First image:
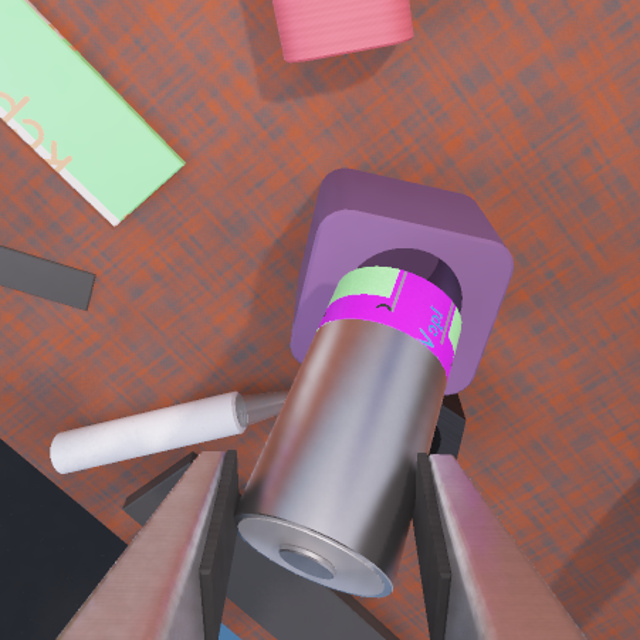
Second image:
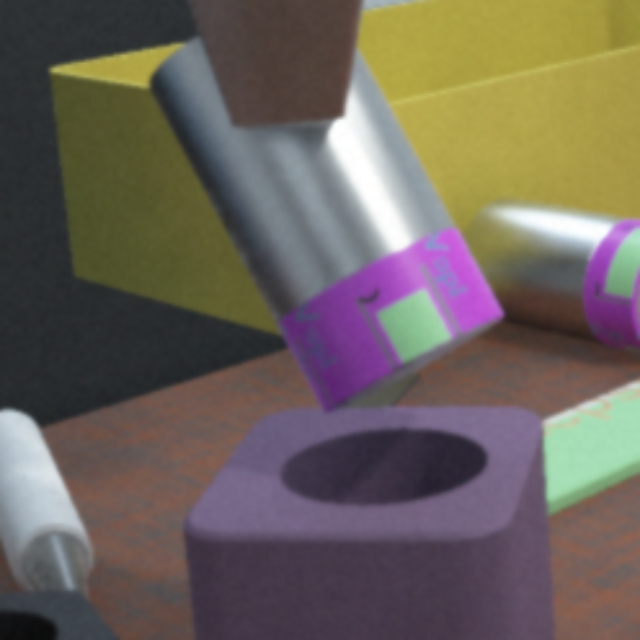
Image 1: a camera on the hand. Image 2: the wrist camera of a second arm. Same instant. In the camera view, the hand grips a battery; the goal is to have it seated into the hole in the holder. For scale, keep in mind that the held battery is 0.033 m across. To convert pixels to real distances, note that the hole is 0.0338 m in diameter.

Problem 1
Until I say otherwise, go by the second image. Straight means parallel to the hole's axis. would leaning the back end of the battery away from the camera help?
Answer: no
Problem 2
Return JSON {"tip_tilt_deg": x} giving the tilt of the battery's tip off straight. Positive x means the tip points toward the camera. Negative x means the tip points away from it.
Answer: {"tip_tilt_deg": 22}
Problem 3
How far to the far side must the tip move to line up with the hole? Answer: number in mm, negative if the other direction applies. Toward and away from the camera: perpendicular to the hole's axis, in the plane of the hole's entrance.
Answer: -3
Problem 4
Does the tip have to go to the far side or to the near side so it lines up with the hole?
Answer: near side
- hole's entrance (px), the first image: (402, 303)
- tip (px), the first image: (397, 310)
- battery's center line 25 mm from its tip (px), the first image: (367, 394)
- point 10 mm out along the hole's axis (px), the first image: (406, 321)
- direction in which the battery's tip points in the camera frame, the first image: [0.35, -0.67, 0.66]
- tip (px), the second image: (415, 365)
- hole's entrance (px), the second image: (384, 465)
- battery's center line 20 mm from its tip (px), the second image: (357, 258)
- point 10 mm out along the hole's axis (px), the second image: (380, 407)
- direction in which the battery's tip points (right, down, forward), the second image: [0.48, 0.87, -0.05]
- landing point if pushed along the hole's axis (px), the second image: (422, 454)
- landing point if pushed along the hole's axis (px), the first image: (391, 283)
